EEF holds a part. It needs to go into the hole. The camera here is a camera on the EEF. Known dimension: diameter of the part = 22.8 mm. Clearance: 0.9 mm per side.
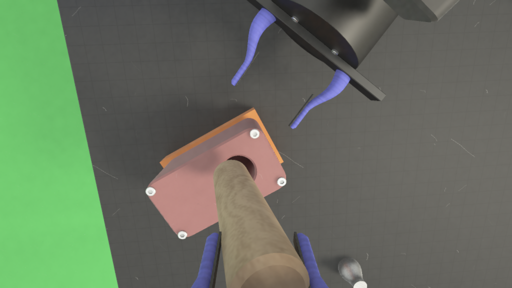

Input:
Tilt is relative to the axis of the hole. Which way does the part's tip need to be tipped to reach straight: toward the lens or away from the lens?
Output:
Toward the lens, by 3°.
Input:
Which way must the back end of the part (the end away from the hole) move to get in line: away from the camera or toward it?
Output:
Away from the camera
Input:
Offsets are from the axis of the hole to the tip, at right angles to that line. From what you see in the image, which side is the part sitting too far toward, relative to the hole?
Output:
The left
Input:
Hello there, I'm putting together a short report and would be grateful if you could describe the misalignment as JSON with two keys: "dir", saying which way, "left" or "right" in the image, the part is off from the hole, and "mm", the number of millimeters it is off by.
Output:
{"dir": "left", "mm": 5}
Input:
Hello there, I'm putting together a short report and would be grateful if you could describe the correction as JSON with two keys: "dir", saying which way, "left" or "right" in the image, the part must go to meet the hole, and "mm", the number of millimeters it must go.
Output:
{"dir": "right", "mm": 5}
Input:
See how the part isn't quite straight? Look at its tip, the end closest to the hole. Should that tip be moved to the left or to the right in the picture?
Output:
Right
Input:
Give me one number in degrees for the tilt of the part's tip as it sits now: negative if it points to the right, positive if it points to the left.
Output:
+8°
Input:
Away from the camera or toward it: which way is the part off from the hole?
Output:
toward
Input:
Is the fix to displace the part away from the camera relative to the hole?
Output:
Yes
